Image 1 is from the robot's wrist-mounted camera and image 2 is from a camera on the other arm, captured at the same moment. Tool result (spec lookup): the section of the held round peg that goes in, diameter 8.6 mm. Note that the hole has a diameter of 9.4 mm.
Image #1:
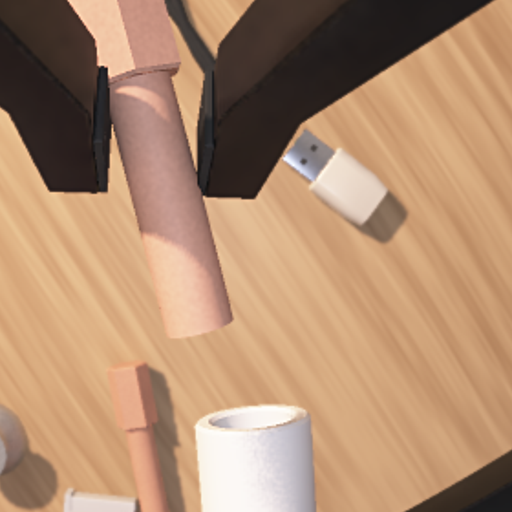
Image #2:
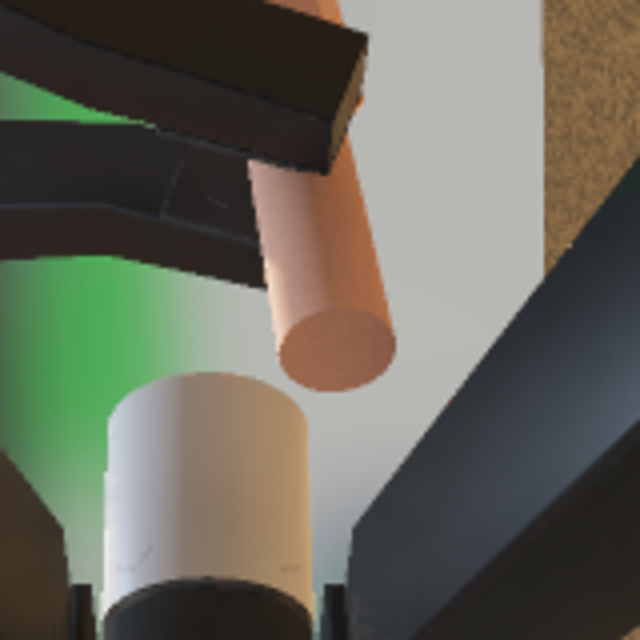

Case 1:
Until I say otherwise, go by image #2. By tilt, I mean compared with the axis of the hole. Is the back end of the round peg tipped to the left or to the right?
left
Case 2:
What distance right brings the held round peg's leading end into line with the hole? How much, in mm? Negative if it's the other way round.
-9
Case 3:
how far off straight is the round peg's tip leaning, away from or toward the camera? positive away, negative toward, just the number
-9°
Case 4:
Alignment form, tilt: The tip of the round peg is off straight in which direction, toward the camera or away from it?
The tip is off straight by 9° toward the camera.
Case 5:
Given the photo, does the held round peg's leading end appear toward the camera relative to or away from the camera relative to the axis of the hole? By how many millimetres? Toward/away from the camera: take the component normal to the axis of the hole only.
away, 5 mm
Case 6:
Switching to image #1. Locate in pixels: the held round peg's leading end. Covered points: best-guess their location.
(200, 327)
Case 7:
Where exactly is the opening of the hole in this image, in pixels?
(252, 417)
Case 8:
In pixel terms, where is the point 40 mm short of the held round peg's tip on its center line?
(119, 16)
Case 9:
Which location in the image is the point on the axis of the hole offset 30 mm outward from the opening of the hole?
(227, 153)
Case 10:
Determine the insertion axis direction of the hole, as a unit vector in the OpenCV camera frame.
[0.10, 0.99, -0.06]
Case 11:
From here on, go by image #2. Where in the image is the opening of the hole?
(208, 426)
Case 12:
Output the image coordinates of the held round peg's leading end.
(337, 351)
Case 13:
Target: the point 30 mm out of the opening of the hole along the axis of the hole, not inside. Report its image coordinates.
(208, 115)
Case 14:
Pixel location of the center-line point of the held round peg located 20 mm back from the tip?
(305, 185)
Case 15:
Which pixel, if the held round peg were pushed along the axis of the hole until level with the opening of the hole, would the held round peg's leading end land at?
(343, 464)
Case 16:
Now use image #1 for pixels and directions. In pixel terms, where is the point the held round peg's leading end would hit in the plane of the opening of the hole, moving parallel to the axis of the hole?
(207, 405)
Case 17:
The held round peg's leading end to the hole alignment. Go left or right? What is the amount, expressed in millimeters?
right, 5 mm
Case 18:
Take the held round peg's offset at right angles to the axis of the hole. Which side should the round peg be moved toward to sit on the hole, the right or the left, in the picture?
right
